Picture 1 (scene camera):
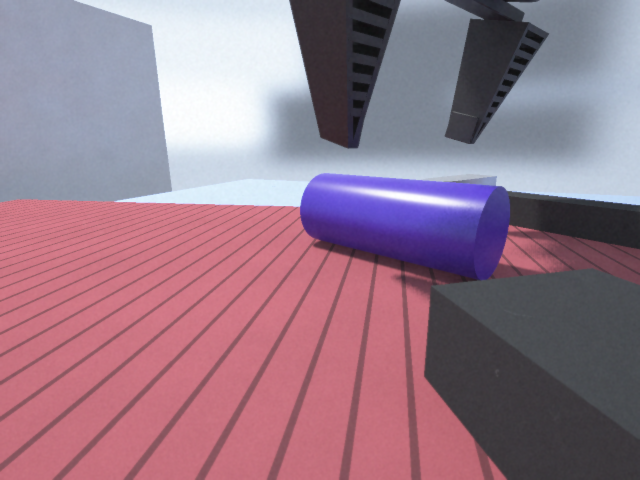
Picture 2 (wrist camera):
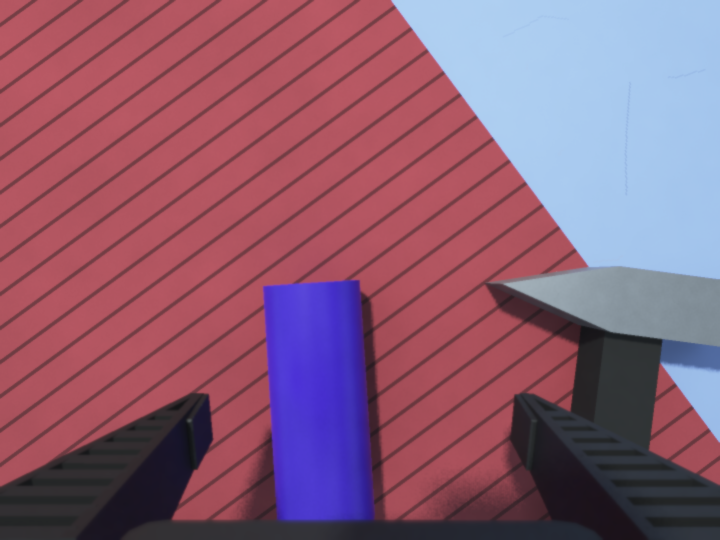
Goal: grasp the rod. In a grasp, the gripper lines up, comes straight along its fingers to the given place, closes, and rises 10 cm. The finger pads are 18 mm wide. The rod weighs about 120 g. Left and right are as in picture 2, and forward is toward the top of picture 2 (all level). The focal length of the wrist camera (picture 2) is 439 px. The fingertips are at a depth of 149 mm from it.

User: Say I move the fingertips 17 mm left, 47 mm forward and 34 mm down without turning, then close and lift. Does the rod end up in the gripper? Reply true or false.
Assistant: true

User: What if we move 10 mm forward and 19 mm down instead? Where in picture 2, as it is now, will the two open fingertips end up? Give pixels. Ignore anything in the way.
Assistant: (229, 374) and (494, 374)
